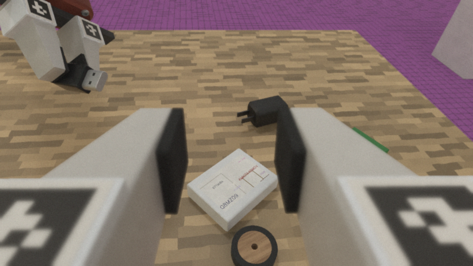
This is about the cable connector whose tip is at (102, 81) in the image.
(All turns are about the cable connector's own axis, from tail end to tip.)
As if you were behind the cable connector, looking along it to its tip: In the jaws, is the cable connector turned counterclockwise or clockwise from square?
Counterclockwise
